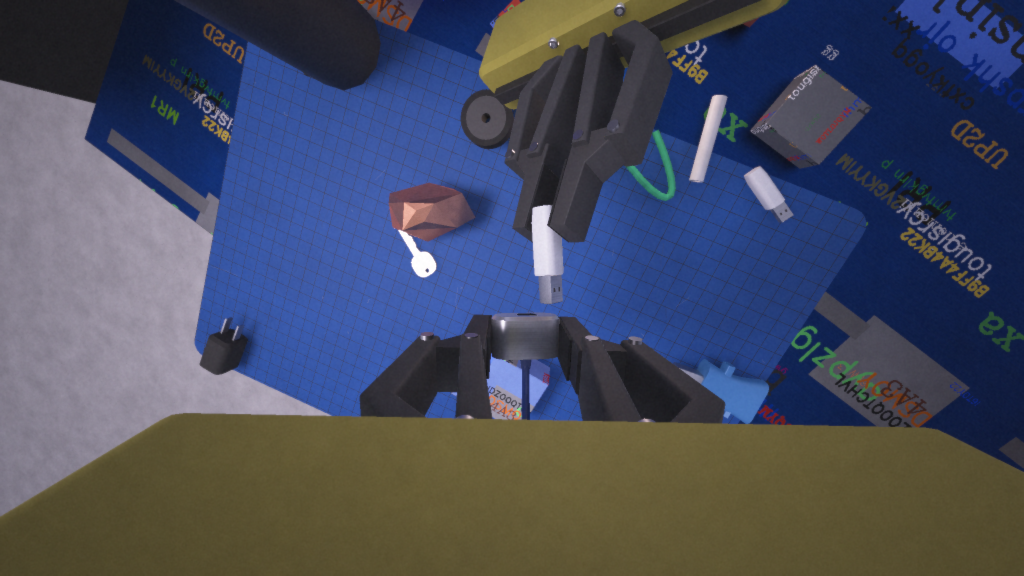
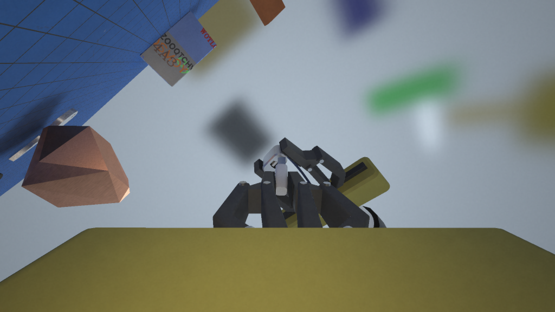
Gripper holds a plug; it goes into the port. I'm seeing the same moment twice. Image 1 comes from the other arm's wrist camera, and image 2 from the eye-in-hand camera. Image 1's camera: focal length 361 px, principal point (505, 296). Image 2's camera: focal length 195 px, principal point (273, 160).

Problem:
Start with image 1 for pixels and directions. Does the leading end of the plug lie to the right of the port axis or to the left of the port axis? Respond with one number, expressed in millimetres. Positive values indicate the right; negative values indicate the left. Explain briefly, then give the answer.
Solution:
Tip at (550, 302), port at (526, 314)
Gap along the axis ≈ 5.0 mm
Pushed straight in, it lands at (550, 314)
Its miss has a component of 24.0 px to the right
Scale that way ≈ 2.33 px/mm
Offset = 24.0 / 2.33 = 10.3 mm
Final answer: +10.3
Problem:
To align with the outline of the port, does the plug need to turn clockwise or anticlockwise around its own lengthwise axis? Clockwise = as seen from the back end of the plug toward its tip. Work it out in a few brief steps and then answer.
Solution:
Across its tip, its midline runs from (543, 302) to (557, 302)
Matched to the port, that would run from (548, 301) to (552, 303)
So it's rolled about 38° anticlockwise
Final answer: Clockwise
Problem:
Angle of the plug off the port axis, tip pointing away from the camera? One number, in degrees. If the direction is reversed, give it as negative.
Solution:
+1
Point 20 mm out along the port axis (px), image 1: (526, 267)
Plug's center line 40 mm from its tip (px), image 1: (545, 208)
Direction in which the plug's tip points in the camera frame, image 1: [0.06, 0.99, 0.09]
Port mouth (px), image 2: (274, 164)
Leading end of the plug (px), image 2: (281, 160)
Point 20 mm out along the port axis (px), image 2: (274, 177)
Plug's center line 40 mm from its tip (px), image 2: (281, 190)
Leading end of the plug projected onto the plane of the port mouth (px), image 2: (281, 157)
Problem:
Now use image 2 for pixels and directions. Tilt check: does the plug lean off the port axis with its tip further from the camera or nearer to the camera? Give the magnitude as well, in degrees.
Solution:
Nearer, 3°
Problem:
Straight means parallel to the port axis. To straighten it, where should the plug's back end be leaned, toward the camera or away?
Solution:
It should be leaned toward the camera.
